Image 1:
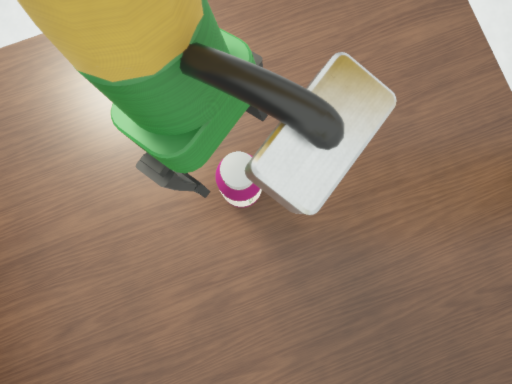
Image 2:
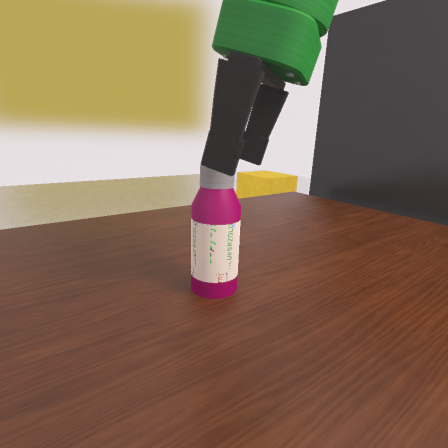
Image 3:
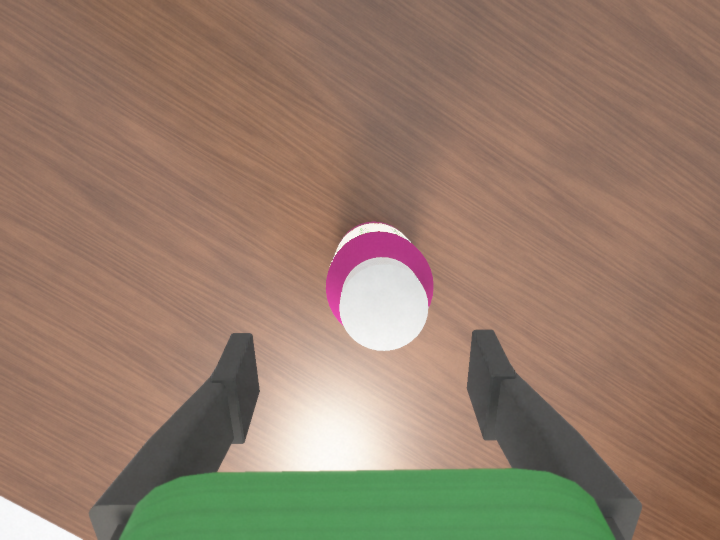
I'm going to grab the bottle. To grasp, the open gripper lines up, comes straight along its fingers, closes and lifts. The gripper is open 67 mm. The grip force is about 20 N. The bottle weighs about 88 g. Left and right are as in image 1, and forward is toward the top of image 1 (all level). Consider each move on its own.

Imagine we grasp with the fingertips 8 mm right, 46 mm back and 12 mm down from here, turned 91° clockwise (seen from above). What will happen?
A finger catches its edge, and pushes it aside.

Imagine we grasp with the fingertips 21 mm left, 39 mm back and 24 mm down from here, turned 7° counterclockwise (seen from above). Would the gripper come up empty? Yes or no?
Yes

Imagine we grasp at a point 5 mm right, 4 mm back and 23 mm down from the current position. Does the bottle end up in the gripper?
Yes.

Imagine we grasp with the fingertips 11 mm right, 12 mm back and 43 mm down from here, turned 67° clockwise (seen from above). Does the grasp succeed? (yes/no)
yes

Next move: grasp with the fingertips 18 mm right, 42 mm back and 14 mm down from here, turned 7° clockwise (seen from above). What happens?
A finger catches its edge, and pushes it aside.

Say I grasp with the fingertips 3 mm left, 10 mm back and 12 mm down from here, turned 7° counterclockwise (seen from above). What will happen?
It's held firmly, and lifts cleanly.

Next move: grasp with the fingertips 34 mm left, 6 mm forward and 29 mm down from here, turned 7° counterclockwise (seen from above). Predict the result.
The fingers miss it, and close on air.

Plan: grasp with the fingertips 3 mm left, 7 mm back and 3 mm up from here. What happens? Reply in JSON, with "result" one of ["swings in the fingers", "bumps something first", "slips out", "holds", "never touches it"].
{"result": "never touches it"}

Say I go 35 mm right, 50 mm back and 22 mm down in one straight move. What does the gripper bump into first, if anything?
Nothing

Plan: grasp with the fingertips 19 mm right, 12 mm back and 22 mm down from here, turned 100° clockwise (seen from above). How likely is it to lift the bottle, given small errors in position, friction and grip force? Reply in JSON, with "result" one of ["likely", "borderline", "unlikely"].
{"result": "likely"}

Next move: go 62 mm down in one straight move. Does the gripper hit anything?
No
